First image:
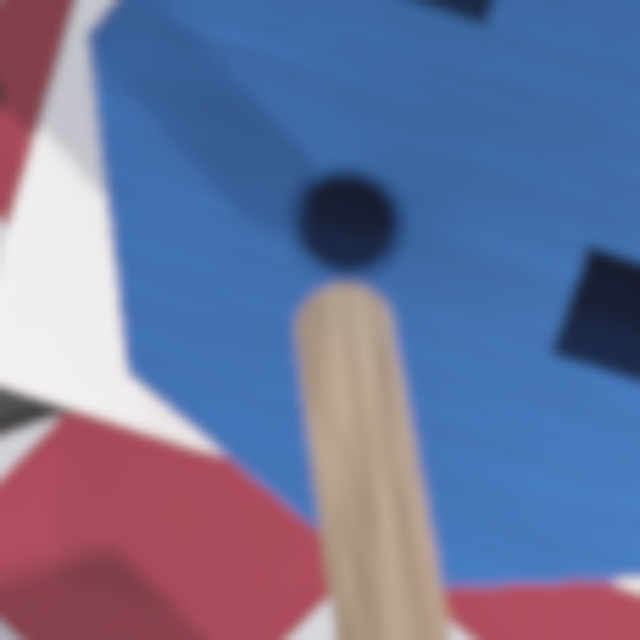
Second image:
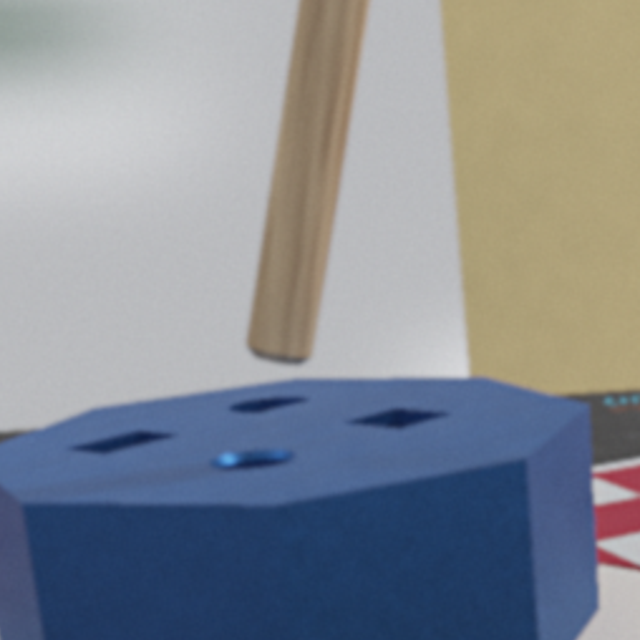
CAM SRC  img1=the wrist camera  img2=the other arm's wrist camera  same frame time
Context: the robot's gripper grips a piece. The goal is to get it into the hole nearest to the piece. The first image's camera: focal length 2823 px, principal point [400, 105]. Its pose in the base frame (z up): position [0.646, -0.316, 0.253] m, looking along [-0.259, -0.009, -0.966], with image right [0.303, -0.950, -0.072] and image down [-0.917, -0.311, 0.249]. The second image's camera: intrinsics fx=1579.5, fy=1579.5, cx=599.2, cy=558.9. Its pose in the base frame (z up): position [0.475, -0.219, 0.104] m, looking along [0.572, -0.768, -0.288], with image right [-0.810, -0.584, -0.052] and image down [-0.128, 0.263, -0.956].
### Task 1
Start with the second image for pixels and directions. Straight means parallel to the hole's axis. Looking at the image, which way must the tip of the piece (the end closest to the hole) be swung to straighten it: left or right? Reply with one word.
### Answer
right

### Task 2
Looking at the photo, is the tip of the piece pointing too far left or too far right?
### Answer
It's pointing too far left.

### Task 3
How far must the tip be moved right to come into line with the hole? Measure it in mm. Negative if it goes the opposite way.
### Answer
-3.2

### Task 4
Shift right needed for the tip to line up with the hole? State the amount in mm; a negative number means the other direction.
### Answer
-3.2

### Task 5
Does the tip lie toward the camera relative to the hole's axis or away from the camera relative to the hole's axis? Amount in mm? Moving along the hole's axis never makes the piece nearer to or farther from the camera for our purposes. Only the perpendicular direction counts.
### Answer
toward, 1.2 mm

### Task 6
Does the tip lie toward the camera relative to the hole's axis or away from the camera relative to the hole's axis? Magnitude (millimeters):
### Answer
toward, 1.2 mm

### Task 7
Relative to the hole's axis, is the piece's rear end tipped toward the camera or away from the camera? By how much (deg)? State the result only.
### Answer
away, 2°

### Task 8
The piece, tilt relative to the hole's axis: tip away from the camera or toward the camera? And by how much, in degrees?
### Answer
toward, 2°
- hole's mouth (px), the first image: [345, 226]
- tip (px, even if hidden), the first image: [342, 318]
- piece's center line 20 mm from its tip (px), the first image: [369, 493]
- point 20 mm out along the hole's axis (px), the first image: [315, 322]
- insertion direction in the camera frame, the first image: [0.07, -0.25, 0.97]
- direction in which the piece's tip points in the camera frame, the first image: [-0.10, -0.44, 0.89]
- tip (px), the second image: [277, 361]
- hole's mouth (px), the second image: [253, 459]
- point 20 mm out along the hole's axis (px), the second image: [227, 244]
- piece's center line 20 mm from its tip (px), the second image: [312, 141]
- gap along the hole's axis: 9.2 mm
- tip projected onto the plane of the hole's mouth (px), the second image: [288, 458]
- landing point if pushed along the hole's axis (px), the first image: [354, 274]
